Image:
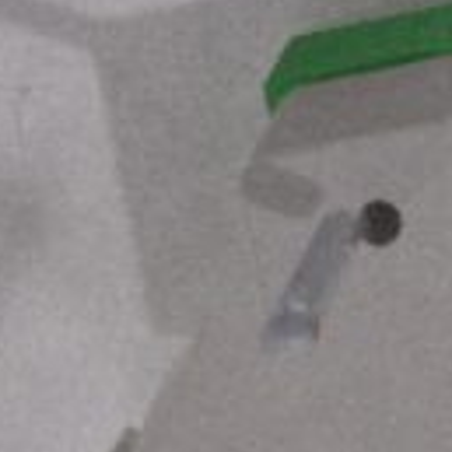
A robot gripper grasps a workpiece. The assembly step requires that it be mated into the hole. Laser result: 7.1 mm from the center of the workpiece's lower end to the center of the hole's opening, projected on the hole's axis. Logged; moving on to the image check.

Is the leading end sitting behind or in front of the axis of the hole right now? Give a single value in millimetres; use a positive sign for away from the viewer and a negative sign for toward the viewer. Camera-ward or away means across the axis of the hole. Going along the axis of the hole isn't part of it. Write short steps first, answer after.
Leading end at (340, 231), hole at (379, 223)
Gap along the axis ≈ 7.1 mm
Pushed straight in, it lands at (348, 203)
Its miss has a component of 10.6 px toward the viewer
Scale that way ≈ 6.72 px/mm
Offset = 10.6 / 6.72 = 1.6 mm
=> -1.6
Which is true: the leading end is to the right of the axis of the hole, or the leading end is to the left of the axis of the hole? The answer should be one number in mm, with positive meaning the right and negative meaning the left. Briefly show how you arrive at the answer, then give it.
Leading end at (340, 231), hole at (379, 223)
Gap along the axis ≈ 7.1 mm
Pushed straight in, it lands at (348, 203)
Its miss has a component of 34.5 px to the left
Scale that way ≈ 6.72 px/mm
Offset = 34.5 / 6.72 = 5.1 mm
=> -5.1
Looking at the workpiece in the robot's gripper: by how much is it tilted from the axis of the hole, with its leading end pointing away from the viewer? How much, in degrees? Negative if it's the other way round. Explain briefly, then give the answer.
Leading end at (340, 231)
30 mm back along its center line: (299, 316)
If it were straight, that would be at (292, 379)
The difference has a component of 57.8 px toward the viewer
At about 8.7 px/mm, that's 57.8 / 8.7 = 6.6 mm
Its rear end leans asin(6.6 / 30) = 13° that way, so its leading end points away from the viewer
=> +13
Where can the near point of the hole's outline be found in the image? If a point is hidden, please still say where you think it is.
(385, 201)
